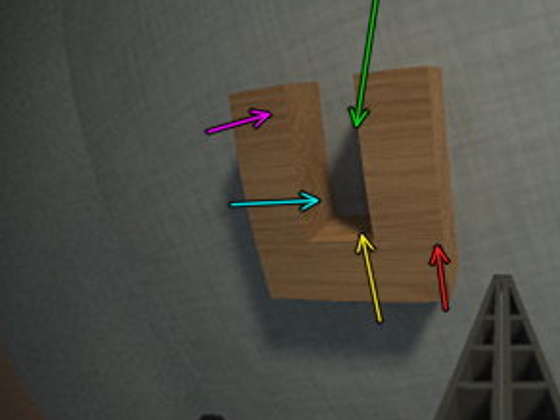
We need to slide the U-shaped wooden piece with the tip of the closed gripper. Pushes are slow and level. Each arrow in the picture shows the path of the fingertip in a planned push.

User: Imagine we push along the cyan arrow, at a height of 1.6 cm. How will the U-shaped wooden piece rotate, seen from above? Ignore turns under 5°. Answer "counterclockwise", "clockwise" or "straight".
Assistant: straight

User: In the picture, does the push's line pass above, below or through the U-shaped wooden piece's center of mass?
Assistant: Through it

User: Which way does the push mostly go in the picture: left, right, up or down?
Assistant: right

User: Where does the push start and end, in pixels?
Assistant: From (230, 204) to (317, 200)
